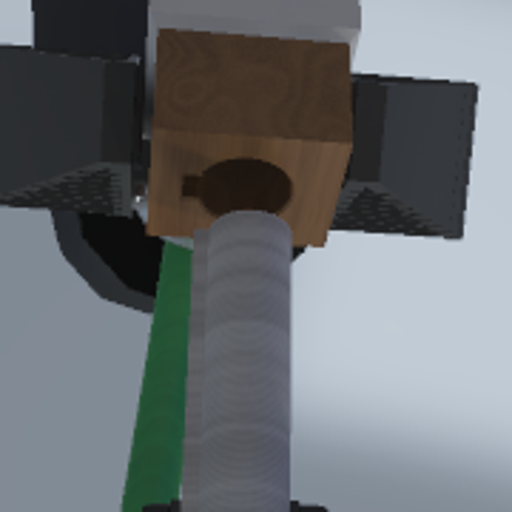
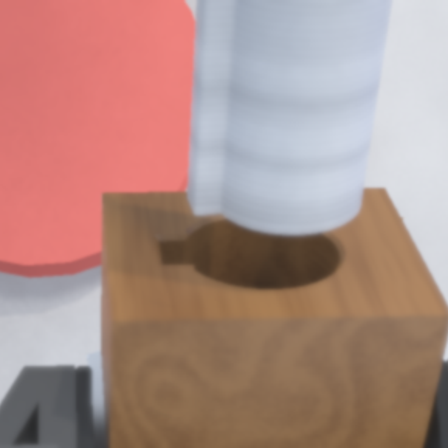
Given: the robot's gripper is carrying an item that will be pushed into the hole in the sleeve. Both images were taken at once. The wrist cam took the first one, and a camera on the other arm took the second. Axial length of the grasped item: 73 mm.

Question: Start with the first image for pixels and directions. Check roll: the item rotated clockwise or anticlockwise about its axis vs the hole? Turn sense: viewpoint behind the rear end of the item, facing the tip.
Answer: anticlockwise
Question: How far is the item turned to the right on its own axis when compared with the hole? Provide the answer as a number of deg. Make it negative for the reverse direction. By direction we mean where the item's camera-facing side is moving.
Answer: -5
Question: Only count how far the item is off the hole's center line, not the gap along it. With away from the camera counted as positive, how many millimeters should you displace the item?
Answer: -2.7 mm
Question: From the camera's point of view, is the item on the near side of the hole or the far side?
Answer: The far side.
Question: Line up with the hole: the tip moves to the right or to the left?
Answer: left
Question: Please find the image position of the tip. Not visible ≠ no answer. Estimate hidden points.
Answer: (249, 234)
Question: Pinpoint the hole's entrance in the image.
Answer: (244, 192)
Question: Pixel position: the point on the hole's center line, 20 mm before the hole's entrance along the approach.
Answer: (242, 303)
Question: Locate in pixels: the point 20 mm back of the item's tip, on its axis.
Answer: (247, 347)
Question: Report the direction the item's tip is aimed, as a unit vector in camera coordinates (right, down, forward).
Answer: [0.03, -0.91, 0.41]
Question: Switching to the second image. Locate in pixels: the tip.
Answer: (285, 202)
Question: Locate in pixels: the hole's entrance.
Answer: (260, 248)
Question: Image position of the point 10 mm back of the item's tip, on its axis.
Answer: (297, 90)
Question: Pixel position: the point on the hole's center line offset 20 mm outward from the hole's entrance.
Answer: (283, 29)
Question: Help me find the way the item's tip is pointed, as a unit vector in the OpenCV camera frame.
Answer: [0.03, 0.79, 0.62]
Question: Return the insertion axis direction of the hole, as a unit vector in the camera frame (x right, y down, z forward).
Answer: [0.02, 0.79, 0.62]
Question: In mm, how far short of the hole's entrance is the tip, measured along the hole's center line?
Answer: 5.8 mm
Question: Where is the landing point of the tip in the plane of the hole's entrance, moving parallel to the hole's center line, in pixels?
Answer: (278, 261)
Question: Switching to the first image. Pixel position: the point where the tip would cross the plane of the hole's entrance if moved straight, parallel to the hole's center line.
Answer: (250, 203)
